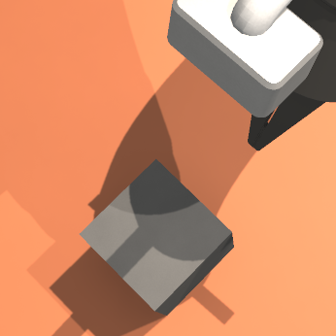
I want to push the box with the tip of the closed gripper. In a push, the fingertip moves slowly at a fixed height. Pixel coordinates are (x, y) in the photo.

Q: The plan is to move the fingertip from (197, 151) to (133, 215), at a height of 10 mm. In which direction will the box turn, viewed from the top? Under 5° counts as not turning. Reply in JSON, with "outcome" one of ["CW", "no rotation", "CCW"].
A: {"outcome": "CCW"}
